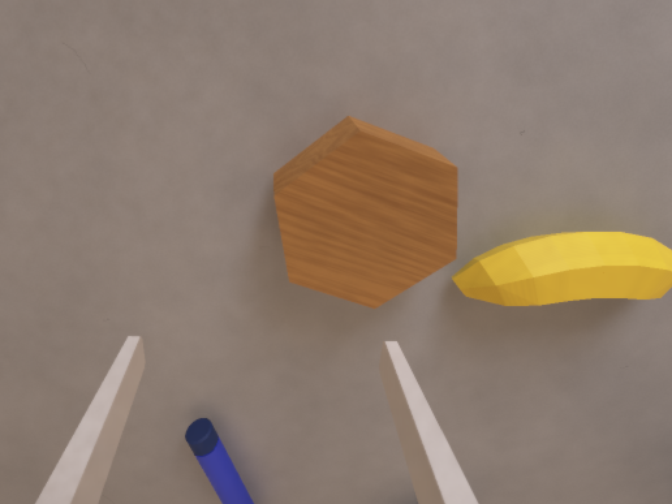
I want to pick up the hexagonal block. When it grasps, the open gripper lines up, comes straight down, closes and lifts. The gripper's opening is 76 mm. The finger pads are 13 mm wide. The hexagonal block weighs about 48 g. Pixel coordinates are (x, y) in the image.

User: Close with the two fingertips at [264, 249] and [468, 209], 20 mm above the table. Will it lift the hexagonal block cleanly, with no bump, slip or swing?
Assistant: Yes.
